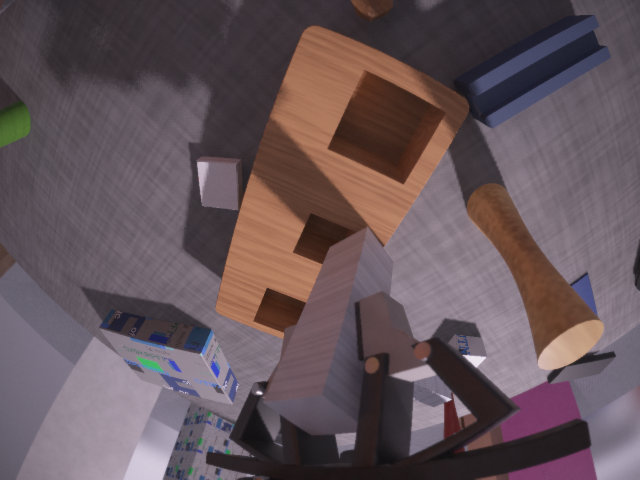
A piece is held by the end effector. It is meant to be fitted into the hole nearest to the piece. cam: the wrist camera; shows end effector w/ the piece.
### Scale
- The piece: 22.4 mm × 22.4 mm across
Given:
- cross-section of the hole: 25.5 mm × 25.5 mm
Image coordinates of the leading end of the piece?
(361, 254)
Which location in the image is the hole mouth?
(325, 243)
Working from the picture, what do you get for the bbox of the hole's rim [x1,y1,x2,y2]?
[292, 212, 360, 270]
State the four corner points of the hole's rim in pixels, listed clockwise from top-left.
(310, 212), (360, 234), (338, 270), (292, 252)
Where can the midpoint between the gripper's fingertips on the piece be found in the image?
(340, 319)
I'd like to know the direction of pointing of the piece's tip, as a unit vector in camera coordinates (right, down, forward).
[0.25, -0.51, 0.82]
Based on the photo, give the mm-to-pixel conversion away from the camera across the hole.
1.7
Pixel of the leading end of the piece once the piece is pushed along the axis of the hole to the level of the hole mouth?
(361, 251)
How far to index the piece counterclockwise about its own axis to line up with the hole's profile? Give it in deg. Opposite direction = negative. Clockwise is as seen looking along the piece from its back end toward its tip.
+28
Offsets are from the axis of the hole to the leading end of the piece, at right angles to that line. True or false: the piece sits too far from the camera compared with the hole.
True
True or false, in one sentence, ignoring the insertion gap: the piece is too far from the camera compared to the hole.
True, it is too far from the camera.
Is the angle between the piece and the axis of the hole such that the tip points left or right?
right
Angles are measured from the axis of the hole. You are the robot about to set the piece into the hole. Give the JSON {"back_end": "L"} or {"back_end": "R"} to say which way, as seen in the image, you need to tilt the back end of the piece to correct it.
{"back_end": "R"}
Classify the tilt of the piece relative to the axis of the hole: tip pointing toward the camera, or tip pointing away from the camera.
away
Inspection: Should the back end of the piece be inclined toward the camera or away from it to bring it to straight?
The back end should be inclined 2° away from the camera.
